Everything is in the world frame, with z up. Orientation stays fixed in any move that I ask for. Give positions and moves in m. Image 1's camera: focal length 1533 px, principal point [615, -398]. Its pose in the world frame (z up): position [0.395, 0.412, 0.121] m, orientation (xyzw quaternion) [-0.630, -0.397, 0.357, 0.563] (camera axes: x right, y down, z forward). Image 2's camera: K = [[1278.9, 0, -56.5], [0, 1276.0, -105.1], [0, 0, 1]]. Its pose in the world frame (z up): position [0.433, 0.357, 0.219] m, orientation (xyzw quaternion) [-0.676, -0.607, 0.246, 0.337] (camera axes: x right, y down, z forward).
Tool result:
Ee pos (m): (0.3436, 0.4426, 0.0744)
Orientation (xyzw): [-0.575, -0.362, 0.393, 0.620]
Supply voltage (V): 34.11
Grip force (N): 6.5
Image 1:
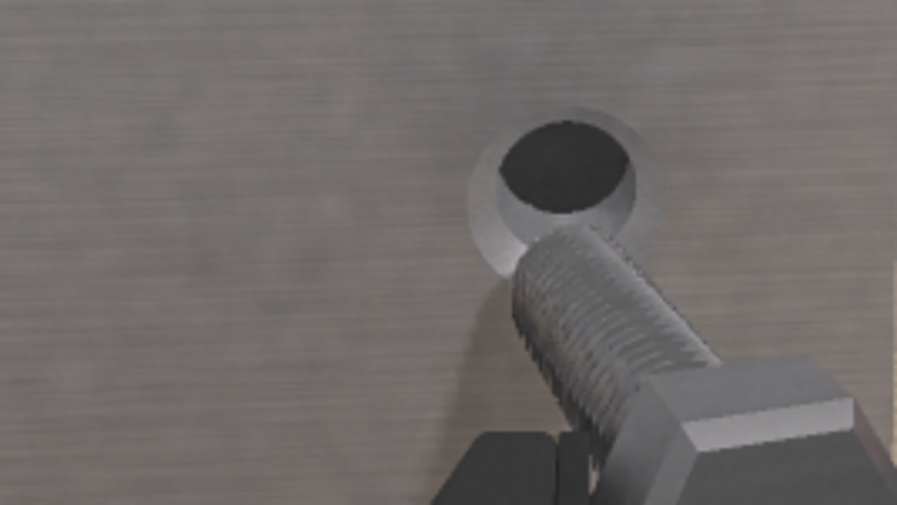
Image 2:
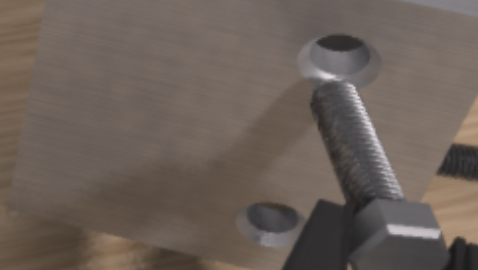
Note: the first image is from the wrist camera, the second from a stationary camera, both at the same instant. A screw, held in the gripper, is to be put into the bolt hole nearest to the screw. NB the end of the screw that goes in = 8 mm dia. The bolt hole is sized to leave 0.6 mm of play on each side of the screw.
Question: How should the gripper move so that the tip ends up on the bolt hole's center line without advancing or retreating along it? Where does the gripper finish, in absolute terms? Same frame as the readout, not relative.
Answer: (0.3436, 0.4426, 0.0777)
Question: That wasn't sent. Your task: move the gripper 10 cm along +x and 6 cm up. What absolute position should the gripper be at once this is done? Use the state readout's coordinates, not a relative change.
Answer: (0.4436, 0.4426, 0.1344)
